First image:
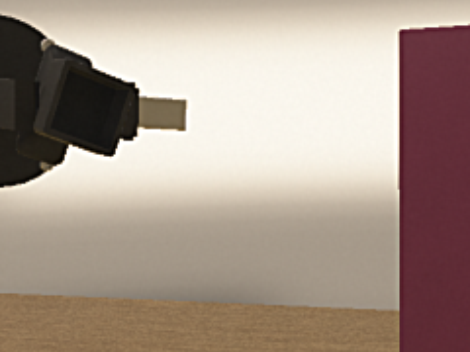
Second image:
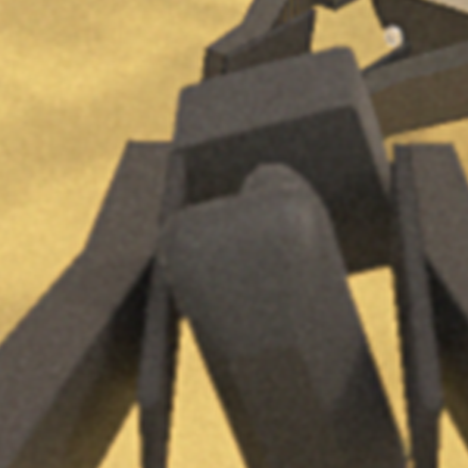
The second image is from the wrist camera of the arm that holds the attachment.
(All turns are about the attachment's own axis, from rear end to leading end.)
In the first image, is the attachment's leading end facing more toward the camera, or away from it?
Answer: toward
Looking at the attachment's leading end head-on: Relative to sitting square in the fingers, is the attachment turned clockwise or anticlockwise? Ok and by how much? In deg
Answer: clockwise, 17.0 degrees
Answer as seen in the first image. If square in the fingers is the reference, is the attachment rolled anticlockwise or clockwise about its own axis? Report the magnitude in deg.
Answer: clockwise, 17.0 degrees
